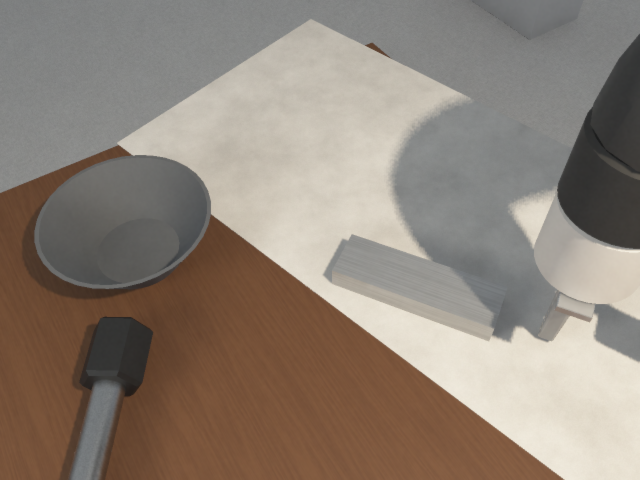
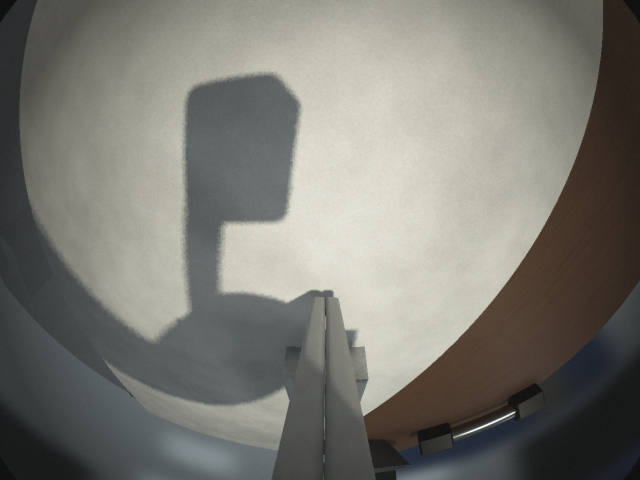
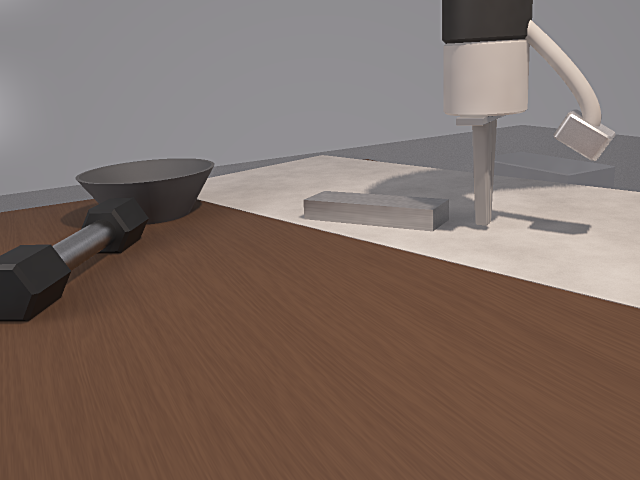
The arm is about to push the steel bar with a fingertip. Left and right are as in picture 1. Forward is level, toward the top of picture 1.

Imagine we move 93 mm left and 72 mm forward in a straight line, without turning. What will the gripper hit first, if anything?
The steel bar
